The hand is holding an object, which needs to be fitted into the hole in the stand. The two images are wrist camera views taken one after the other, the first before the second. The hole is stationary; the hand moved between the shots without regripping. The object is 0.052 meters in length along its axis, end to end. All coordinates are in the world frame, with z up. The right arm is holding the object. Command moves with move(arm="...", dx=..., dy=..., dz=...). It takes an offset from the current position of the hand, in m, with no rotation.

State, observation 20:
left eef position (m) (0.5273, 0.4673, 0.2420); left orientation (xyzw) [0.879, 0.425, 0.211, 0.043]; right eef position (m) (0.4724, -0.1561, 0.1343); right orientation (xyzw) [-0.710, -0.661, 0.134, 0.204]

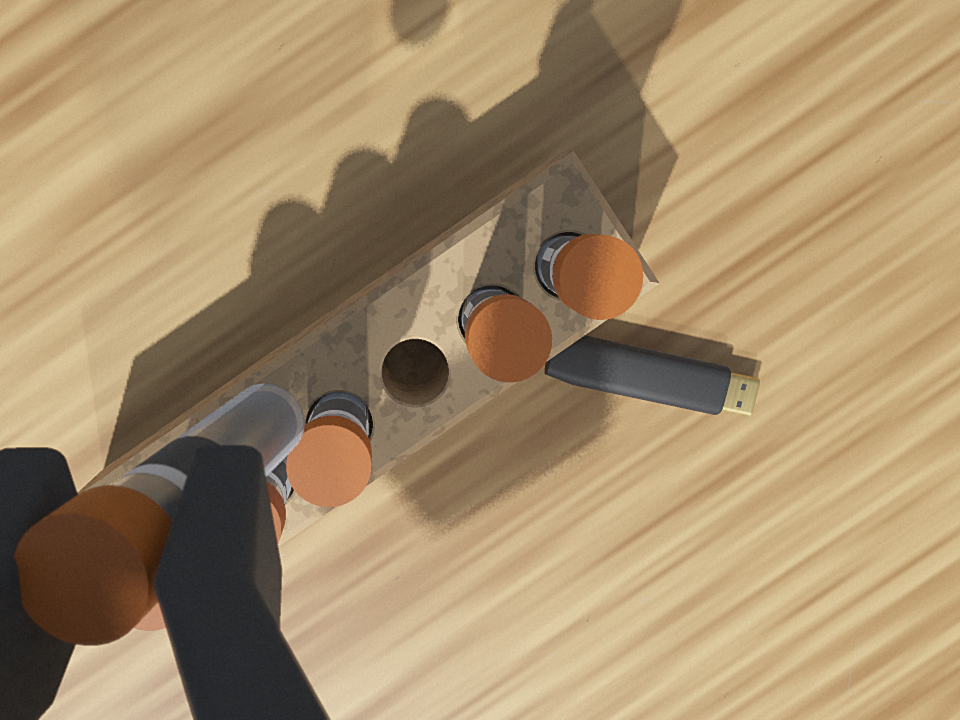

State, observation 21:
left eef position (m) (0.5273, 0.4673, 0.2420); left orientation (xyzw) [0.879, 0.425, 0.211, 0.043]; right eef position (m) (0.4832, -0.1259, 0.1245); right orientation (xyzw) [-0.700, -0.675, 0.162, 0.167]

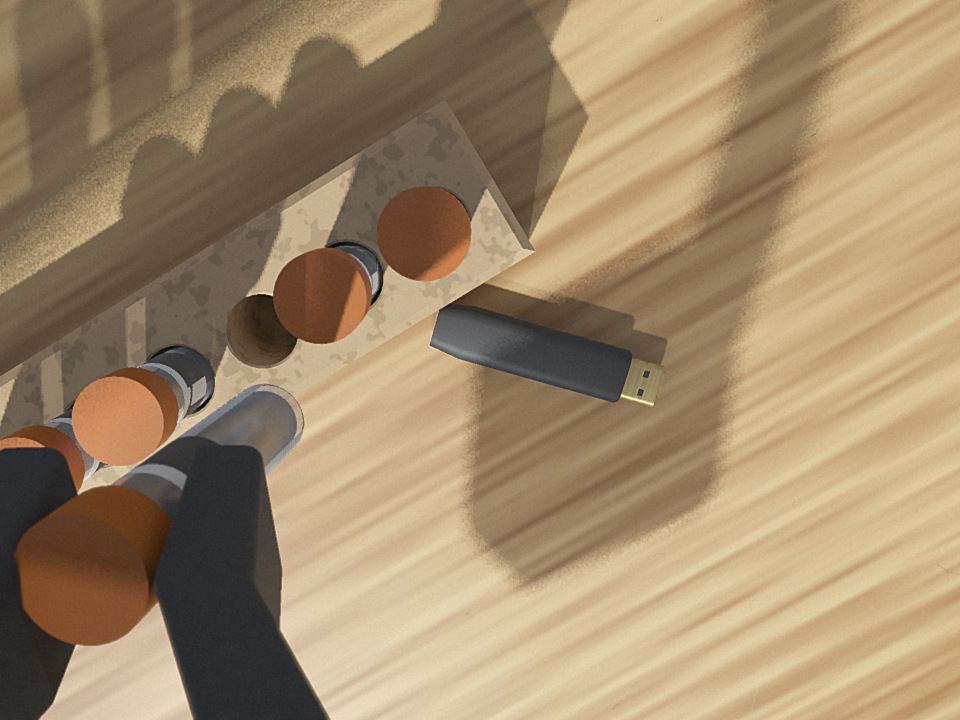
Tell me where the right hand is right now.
(0.4832, -0.1259, 0.1245)
